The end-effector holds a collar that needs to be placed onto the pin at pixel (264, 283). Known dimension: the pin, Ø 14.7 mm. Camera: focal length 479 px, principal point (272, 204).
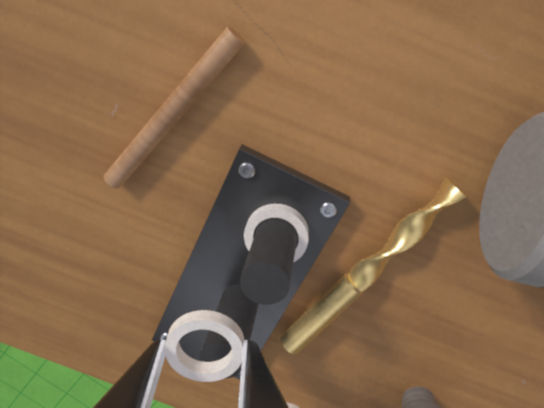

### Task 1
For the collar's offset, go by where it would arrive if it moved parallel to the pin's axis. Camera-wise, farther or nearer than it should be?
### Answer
Farther
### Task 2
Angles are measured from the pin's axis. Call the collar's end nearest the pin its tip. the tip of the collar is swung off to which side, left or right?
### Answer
left
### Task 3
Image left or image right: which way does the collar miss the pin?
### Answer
Image left
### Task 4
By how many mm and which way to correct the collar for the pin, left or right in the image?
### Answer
11.3 mm right
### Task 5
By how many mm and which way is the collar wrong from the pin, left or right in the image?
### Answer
11.3 mm left
